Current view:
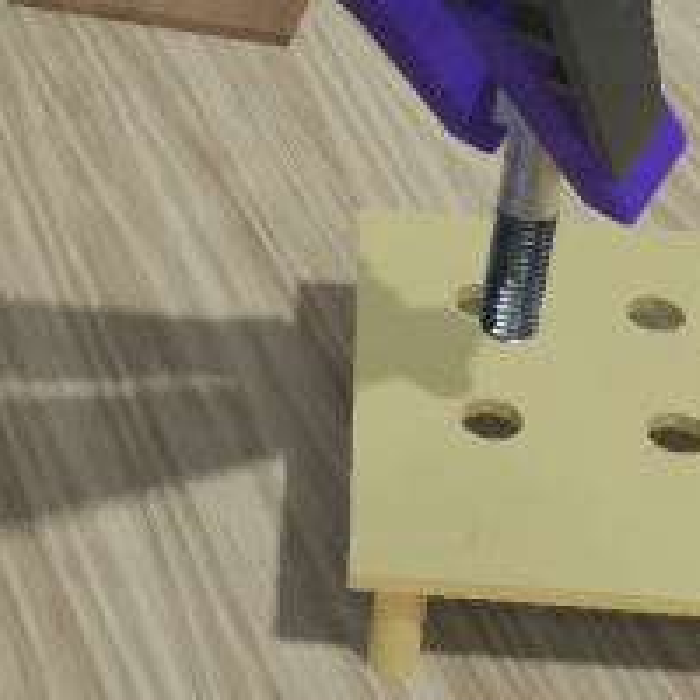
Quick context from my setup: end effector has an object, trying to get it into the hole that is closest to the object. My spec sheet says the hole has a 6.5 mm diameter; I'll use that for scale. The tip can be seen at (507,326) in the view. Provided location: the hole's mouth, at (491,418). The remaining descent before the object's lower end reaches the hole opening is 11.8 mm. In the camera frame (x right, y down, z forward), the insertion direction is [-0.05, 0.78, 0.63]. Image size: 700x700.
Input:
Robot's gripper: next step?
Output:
It's lined up and straight, so push it straight in.
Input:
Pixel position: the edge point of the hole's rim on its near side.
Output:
(488,438)
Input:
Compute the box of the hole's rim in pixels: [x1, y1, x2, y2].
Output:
[459, 398, 523, 439]
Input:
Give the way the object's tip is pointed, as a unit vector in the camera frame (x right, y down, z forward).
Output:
[-0.05, 0.78, 0.63]
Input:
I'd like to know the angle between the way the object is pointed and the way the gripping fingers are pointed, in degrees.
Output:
42
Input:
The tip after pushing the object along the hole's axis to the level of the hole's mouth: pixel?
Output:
(491,419)
